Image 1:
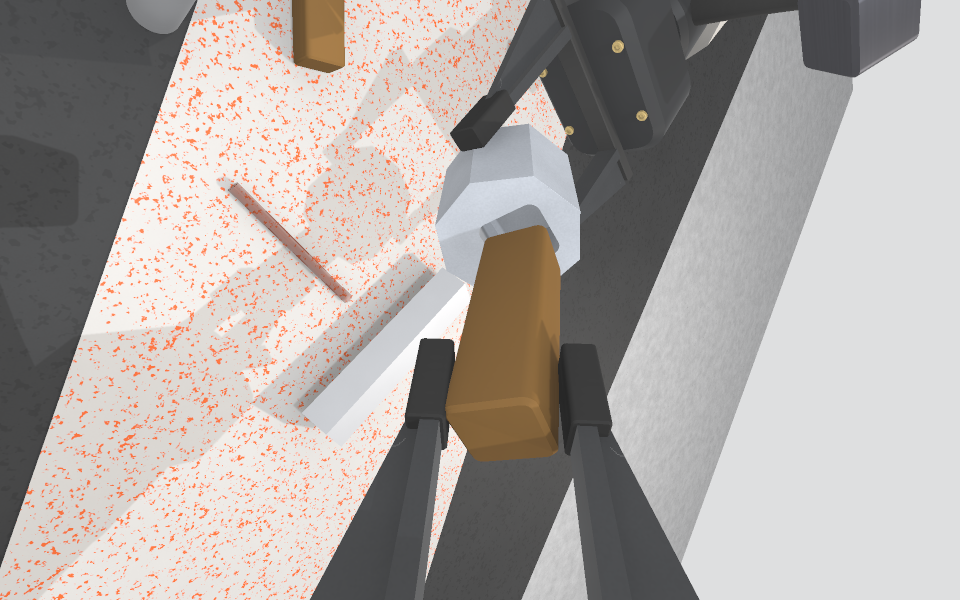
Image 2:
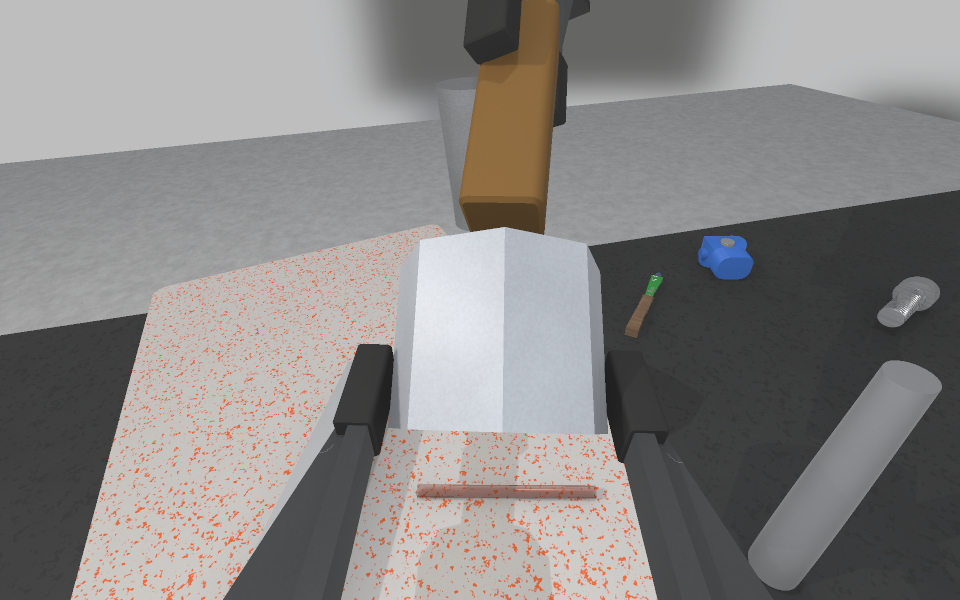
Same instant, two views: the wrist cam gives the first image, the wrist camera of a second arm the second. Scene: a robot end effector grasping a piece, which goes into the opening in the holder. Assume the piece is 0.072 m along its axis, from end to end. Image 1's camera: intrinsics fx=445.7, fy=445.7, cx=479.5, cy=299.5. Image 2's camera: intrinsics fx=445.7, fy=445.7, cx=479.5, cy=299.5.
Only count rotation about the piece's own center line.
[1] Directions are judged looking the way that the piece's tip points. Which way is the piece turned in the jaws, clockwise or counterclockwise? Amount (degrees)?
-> counterclockwise, 22°
